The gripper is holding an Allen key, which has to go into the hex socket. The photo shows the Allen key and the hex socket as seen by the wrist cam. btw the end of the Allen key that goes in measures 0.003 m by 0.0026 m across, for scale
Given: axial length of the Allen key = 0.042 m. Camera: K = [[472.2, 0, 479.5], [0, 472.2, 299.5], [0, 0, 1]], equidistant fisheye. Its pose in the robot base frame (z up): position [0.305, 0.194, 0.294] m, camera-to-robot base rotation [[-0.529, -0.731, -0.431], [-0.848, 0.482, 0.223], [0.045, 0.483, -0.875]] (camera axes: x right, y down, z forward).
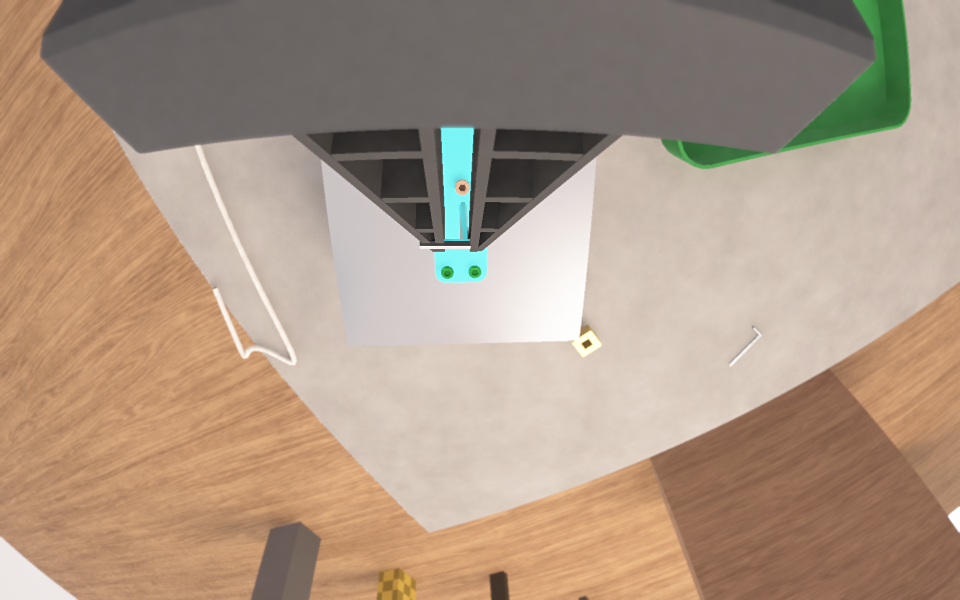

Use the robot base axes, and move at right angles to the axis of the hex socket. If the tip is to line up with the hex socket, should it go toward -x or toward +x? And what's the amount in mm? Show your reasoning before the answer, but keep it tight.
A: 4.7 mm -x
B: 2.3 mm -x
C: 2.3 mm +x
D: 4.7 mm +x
Move to the right ≈ 0.0 mm, along [-0.51, -0.86, 0.00]
Move away from the viewer ≈ -2.7 mm, along [-0.86, 0.51, 0.00]
x: 0.0 × -0.51 + -2.7 × -0.86 = 2.3 mm
So: C
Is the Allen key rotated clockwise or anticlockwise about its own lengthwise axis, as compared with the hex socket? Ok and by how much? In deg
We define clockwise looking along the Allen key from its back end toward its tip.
Hard to tell from this view: probably between 28° clockwise and 6° anticlockwise. A closer look or another angle would help.
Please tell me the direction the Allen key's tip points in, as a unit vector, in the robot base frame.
[0.00, 0.01, -1.00]
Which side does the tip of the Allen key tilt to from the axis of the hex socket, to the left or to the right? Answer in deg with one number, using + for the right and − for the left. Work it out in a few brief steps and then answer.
Tip at [462, 205]
30 mm back along its center line: [464, 232]
If it were straight, that would be at [464, 232]
The difference has a component of 0.6 px to the right
At about 3.03 px/mm, that's 0.6 / 3.03 = 0.2 mm
Its back end leans asin(0.2 / 30) = 0° that way
So: 0
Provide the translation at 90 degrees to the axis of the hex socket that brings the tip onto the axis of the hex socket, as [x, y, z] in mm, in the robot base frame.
[2.3, -1.4, 0.0]
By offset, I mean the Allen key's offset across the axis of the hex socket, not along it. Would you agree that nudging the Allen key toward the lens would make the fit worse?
No
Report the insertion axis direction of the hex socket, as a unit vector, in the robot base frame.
[0.00, 0.00, -1.00]
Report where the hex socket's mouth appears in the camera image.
[462, 187]
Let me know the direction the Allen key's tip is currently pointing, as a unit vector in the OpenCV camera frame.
[-0.05, -0.48, 0.87]
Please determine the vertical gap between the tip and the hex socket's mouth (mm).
15.8
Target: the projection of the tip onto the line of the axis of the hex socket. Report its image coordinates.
[462, 198]
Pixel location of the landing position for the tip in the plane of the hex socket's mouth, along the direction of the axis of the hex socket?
[462, 194]
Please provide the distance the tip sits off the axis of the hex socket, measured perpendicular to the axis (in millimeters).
2.7
